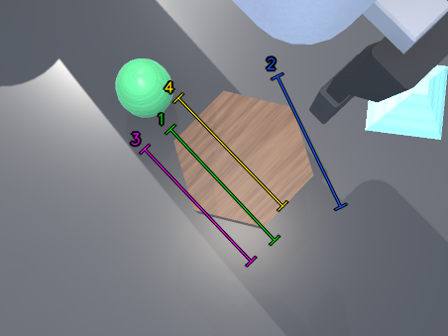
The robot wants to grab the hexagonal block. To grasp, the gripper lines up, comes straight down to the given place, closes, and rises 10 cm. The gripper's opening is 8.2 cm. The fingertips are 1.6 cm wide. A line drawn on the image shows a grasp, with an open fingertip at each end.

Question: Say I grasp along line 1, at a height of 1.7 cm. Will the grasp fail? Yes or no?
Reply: No
